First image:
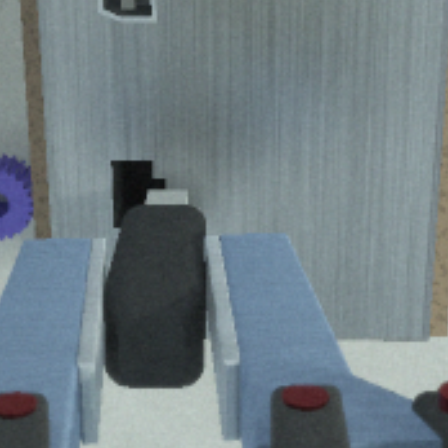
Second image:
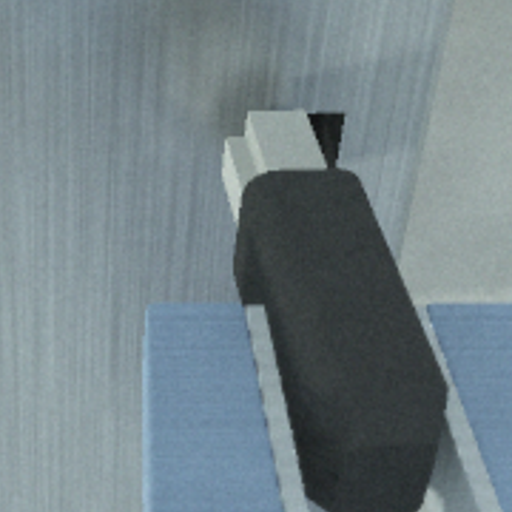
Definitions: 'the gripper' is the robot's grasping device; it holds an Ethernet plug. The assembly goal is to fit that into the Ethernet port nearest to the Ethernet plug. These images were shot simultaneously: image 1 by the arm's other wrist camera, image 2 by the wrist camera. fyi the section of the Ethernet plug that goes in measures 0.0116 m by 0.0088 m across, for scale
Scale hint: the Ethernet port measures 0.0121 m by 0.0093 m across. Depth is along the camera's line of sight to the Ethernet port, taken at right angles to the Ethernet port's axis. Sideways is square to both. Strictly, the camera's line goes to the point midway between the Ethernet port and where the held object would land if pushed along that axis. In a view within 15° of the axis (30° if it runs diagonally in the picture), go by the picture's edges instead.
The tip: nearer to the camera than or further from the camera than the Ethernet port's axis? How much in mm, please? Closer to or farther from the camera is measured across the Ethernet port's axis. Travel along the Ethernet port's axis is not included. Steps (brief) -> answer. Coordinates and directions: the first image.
The first image: tip at (168, 223), Ethernet port at (133, 194)
The second image: tip at (269, 153), Ethernet port at (309, 157)
Let g be the gap along the axis, d the offset away from the first image's camera, and s the offset to the right in the first image
s ≈ 7.1 mm
In the first image it looks 2.7 mm out along the axis: 0.33 g + 0.94 d - 0.05 s = 2.7
In the second image it looks -2.6 mm out along the axis: 0.56 g - 0.59 d - 0.58 s = -2.6
Solving: g = 4.5 mm, d = 1.7 mm
Answer: Further, 1.7 mm
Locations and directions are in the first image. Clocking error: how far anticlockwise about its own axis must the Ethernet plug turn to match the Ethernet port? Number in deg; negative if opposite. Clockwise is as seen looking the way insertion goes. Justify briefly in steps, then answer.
Across its tip, its midline runs from (142, 223) to (194, 223)
Matched to the Ethernet port, that would run from (142, 223) to (194, 223)
So it's rolled about 0°
Answer: 0
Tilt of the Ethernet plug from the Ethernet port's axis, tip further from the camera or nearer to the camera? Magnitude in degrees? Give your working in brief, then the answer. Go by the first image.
If it were straight, the Ethernet plug would be seen about 20° from end-on
It's seen about 17° from end-on
Its tail end leans 20 - 17 = 3° nearer to the camera, so its tip points further from the camera
Answer: Further, 3°
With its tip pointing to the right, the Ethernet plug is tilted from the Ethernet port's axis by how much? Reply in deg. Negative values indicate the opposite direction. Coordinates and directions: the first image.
-1
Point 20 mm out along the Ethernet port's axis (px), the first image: (120, 234)
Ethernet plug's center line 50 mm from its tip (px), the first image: (152, 340)
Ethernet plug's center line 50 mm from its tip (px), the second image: (373, 455)
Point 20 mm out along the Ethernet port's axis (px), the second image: (353, 248)
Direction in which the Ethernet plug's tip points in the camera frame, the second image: [-0.06, -0.68, 0.73]
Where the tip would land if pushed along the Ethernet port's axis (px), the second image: (261, 134)
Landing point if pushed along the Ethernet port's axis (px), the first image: (170, 214)
